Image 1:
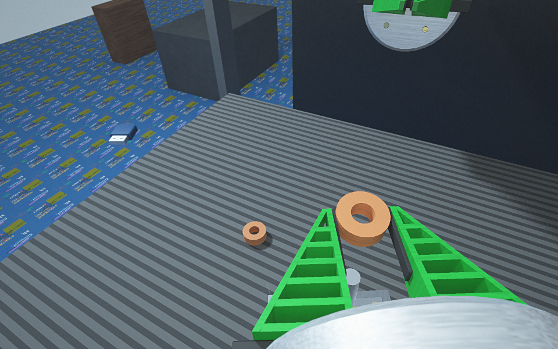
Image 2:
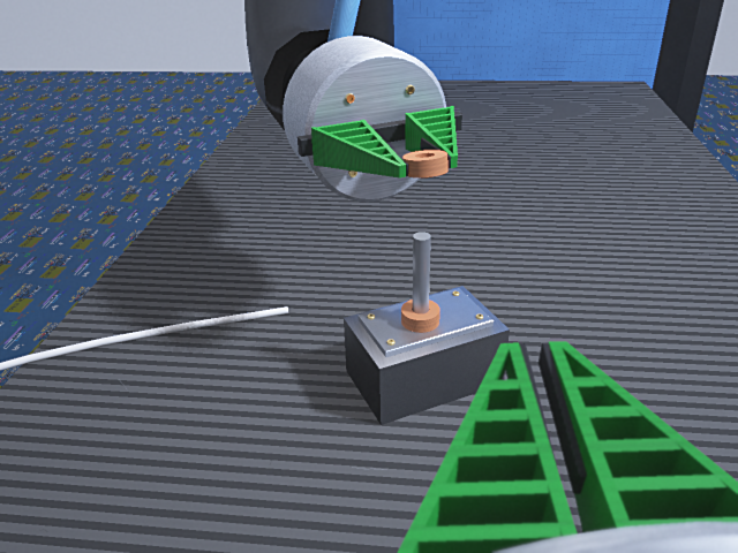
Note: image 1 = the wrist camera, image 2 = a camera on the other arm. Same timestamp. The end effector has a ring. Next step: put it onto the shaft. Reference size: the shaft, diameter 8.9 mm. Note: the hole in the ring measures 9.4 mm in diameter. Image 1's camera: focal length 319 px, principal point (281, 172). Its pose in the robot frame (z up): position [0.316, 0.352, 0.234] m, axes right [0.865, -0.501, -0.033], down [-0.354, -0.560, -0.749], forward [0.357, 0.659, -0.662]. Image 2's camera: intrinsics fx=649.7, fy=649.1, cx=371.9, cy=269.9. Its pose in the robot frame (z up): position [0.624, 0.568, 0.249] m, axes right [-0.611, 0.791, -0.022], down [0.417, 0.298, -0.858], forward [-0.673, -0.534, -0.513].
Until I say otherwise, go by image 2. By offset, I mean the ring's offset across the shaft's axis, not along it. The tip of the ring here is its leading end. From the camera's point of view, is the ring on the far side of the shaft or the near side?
The near side

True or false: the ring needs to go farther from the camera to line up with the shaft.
True

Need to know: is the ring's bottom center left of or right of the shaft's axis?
right

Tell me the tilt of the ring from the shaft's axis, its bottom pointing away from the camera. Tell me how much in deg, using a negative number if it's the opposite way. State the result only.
-8

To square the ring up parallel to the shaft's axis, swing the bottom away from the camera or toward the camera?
away

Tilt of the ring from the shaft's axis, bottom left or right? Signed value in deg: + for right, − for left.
5

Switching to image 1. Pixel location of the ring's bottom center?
(359, 223)

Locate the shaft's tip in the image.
(351, 276)

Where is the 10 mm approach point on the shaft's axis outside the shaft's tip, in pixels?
(353, 264)

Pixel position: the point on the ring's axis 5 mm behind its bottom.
(361, 217)

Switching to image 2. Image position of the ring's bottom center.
(426, 172)

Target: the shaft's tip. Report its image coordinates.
(421, 236)

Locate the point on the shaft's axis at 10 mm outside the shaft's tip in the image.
(422, 218)

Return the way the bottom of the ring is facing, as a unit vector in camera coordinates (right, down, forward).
[0.10, 0.92, 0.37]

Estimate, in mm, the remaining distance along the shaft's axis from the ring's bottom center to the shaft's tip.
35 mm

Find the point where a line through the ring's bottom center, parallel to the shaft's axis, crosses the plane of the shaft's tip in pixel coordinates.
(424, 238)

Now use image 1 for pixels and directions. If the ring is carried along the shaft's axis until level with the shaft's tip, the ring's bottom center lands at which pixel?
(350, 270)
